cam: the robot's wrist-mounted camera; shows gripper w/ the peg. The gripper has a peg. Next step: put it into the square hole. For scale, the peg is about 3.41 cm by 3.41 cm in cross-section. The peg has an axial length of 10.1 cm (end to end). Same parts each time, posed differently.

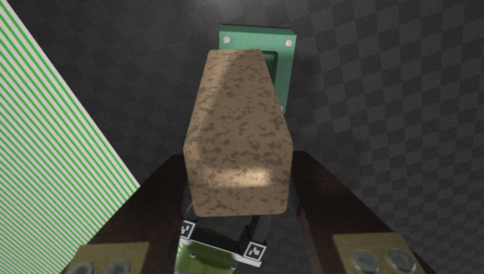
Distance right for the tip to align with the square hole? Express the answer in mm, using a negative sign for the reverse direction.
+12.8
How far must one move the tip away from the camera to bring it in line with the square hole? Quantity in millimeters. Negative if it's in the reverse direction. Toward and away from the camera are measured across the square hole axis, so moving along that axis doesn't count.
+7.8
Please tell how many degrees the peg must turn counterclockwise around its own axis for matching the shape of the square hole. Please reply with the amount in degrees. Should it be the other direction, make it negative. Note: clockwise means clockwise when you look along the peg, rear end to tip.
-4
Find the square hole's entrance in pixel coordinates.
(253, 73)
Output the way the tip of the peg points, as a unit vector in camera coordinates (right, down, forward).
[-0.03, -0.55, 0.83]

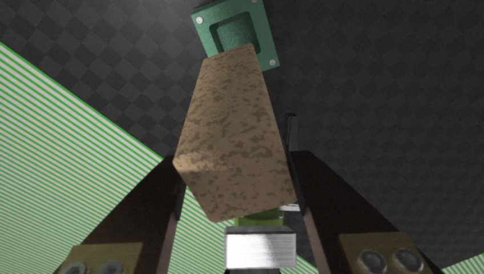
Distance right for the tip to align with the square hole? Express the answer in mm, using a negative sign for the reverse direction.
+0.8
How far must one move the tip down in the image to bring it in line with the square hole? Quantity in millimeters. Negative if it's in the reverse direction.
-10.1
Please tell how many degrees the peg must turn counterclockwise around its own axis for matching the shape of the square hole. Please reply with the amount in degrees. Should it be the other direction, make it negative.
0
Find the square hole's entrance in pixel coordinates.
(235, 39)
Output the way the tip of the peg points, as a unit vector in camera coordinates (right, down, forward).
[-0.03, -0.55, 0.83]

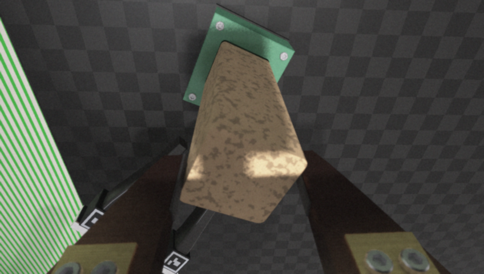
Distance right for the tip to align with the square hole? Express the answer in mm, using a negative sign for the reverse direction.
0.0
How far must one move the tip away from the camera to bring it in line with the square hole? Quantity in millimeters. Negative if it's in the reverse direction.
0.0
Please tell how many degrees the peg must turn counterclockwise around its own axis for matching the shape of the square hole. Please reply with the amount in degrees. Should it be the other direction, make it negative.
0
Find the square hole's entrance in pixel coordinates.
(236, 73)
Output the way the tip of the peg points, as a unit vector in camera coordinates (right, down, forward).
[-0.03, -0.55, 0.83]

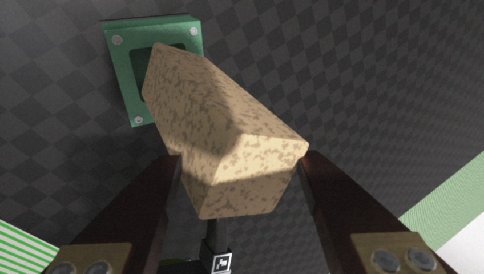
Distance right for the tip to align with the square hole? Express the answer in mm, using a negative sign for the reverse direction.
-5.5
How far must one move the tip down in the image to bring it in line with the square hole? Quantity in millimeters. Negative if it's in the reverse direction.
+0.2
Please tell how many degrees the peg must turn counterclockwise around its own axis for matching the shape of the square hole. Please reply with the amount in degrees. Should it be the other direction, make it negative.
+25
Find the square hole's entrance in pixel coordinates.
(162, 73)
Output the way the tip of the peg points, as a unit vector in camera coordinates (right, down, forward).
[-0.46, -0.52, 0.72]

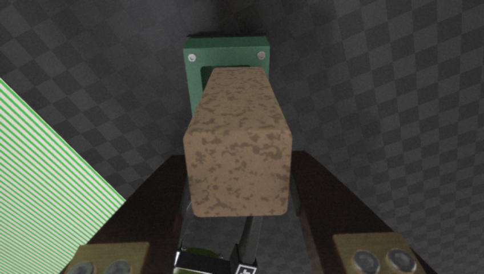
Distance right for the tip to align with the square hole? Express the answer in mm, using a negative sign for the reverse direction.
-8.0
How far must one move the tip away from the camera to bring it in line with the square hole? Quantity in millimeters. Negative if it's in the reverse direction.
0.0
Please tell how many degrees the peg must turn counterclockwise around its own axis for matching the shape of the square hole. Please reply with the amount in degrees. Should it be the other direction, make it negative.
0
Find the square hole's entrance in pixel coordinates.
(227, 89)
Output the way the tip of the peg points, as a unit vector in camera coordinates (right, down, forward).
[-0.01, -0.43, 0.90]

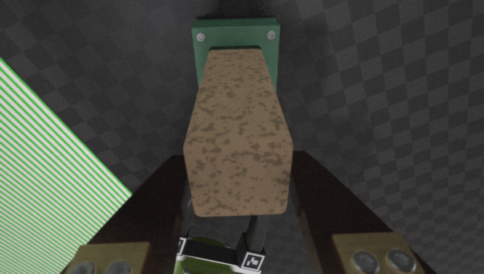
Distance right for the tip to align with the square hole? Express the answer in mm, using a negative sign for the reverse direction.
0.0
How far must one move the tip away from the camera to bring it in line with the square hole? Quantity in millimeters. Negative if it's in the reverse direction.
0.0
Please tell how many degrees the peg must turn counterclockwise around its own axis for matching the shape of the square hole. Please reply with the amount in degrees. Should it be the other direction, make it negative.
0
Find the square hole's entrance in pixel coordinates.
(235, 71)
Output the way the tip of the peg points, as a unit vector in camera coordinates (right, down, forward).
[-0.03, -0.55, 0.83]

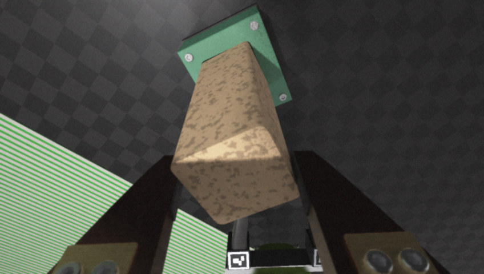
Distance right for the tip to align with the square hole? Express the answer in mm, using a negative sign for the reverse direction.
0.0
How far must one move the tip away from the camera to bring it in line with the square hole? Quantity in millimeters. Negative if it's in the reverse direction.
-0.1
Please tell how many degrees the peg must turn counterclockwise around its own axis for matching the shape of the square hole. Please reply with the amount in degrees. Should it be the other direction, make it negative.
-2
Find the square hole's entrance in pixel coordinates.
(235, 75)
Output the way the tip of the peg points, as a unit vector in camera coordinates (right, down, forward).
[-0.03, -0.55, 0.83]
